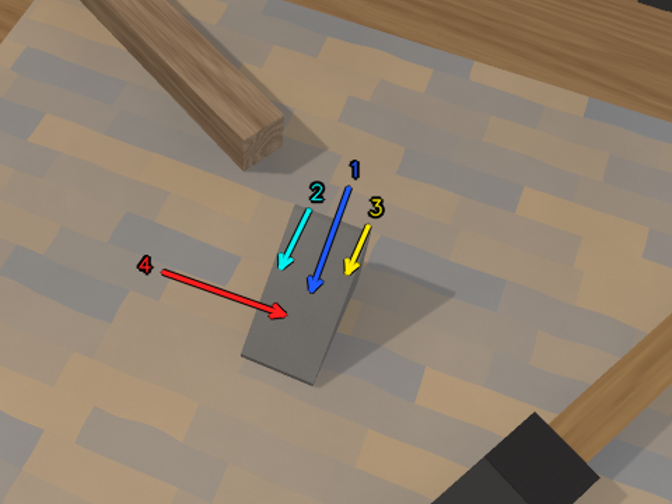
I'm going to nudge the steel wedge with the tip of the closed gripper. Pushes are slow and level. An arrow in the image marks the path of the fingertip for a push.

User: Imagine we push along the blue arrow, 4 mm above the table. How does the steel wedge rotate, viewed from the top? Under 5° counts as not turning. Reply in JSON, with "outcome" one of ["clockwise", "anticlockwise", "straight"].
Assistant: {"outcome": "straight"}
